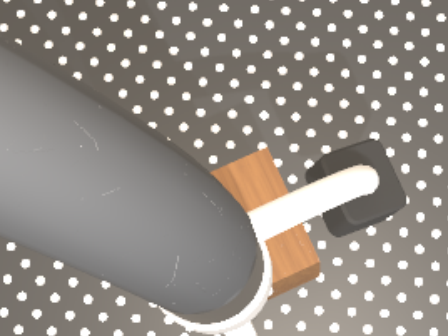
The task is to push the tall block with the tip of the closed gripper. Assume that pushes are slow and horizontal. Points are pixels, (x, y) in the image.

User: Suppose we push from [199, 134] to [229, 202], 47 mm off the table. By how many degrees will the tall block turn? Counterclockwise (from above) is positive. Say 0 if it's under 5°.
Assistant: 9
